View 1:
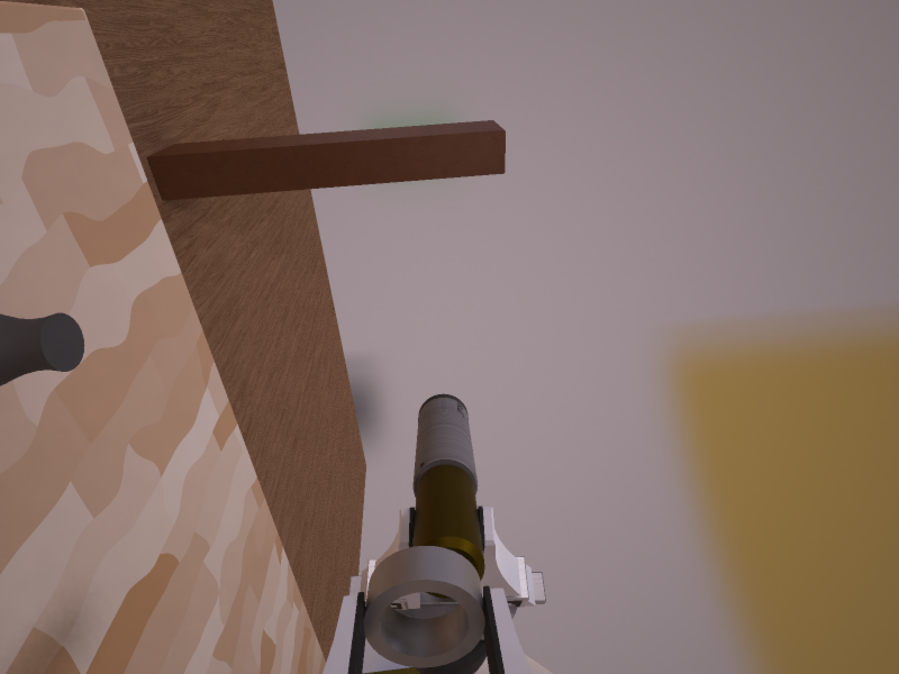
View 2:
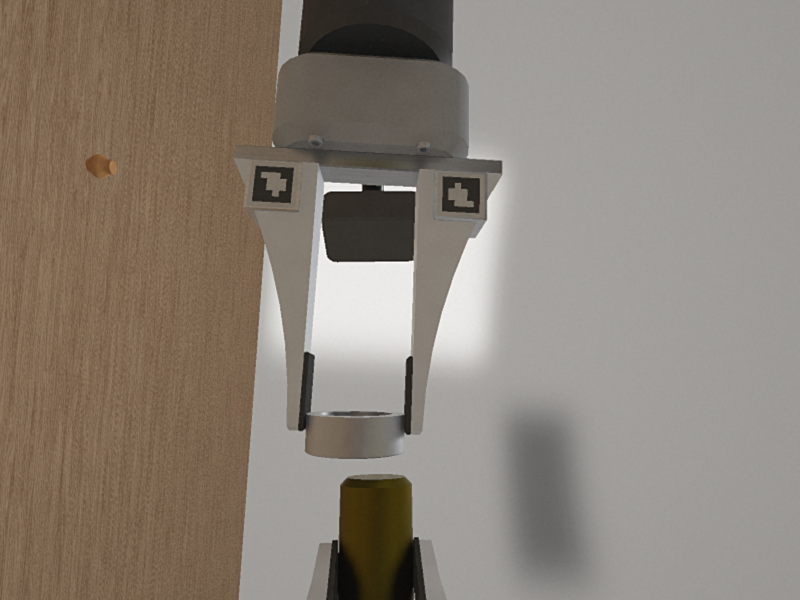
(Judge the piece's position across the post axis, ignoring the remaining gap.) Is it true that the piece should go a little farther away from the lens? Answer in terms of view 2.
No
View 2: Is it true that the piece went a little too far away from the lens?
Yes
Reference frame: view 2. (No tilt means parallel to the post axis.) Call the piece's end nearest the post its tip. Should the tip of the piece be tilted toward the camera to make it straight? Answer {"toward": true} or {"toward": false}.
{"toward": true}
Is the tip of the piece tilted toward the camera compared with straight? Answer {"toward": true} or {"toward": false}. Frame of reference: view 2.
{"toward": false}
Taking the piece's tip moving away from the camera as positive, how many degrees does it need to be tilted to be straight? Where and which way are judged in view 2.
-6°
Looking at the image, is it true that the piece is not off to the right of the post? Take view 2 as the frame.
Yes
